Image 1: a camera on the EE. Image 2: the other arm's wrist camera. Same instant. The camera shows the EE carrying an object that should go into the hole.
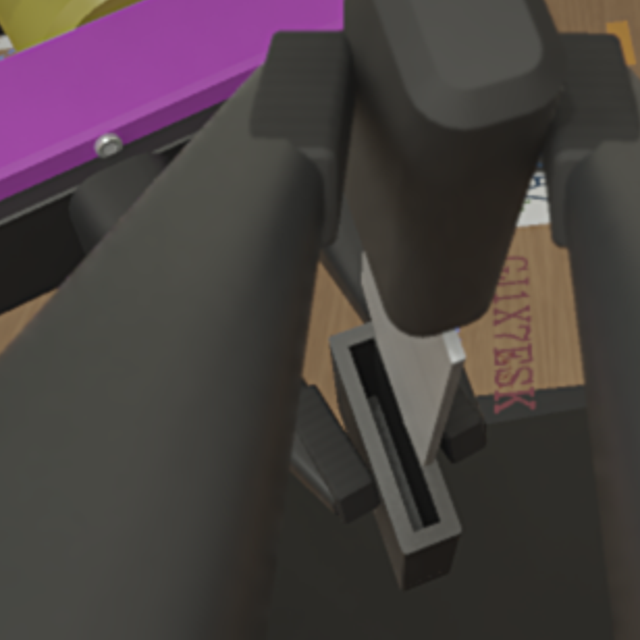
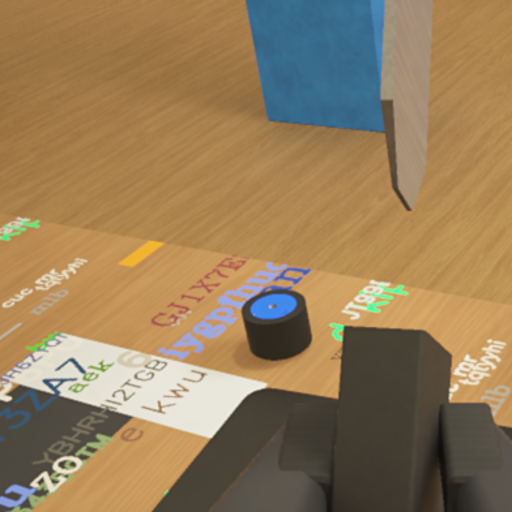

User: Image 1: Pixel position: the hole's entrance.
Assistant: (393, 432)

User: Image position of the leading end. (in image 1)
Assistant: (394, 384)

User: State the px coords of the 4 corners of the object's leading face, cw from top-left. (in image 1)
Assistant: (379, 347), (384, 346), (409, 422), (404, 423)

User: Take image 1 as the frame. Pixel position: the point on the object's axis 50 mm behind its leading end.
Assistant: (410, 279)

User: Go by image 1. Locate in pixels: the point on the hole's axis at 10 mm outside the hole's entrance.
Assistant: (393, 417)

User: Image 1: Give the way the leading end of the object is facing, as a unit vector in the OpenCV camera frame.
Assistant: [-0.08, 0.44, 0.90]

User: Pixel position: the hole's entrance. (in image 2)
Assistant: (404, 342)

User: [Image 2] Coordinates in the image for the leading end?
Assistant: (402, 200)

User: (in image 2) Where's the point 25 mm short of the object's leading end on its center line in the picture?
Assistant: (411, 6)

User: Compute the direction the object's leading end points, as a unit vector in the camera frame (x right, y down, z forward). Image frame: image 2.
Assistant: [-0.04, 1.00, -0.07]

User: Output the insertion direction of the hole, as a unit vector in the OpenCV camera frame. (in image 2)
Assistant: [-0.07, 1.00, -0.05]

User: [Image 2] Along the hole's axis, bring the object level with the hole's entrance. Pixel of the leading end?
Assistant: (393, 339)

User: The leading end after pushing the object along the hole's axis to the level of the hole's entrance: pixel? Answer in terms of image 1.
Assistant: (394, 412)

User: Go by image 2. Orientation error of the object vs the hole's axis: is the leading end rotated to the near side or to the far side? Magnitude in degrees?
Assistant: near side, 1.2°

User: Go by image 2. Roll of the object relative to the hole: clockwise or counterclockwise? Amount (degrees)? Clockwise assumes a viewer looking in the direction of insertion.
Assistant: clockwise, 1.4°

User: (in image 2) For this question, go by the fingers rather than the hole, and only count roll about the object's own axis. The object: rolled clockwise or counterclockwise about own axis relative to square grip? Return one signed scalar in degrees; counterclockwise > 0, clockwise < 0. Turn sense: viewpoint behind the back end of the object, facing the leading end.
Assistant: 19.7

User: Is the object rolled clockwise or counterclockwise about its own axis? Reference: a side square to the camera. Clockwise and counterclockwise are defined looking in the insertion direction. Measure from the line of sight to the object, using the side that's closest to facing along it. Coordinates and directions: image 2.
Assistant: clockwise

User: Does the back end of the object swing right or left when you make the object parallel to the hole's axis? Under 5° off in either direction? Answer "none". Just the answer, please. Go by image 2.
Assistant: none

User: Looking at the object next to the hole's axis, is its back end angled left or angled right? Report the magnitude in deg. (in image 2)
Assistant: left, 1.4°

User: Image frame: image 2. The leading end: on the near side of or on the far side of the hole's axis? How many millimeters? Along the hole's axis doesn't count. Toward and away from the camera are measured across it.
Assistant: near side, 2.5 mm

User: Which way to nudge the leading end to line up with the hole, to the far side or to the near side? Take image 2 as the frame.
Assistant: far side
